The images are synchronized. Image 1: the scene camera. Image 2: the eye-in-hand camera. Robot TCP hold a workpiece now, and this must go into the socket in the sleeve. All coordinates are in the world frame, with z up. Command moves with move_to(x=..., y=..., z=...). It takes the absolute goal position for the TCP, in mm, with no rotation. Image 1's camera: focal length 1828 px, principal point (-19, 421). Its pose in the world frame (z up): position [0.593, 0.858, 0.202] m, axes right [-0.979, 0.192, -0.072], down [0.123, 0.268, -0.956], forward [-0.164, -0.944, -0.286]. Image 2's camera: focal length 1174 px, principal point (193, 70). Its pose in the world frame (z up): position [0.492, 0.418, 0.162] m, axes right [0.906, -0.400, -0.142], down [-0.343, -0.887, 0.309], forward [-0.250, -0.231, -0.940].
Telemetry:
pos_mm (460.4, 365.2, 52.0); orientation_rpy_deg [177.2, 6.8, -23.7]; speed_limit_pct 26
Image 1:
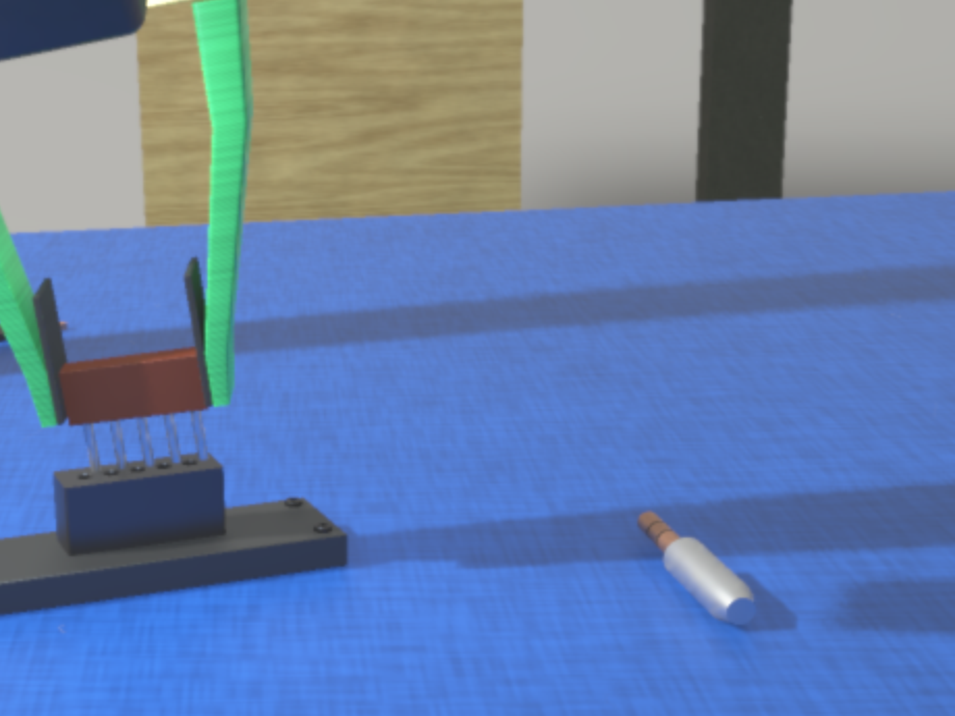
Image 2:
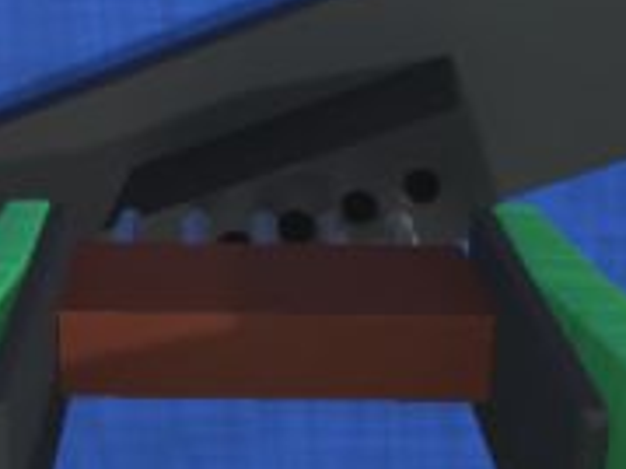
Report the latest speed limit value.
26%
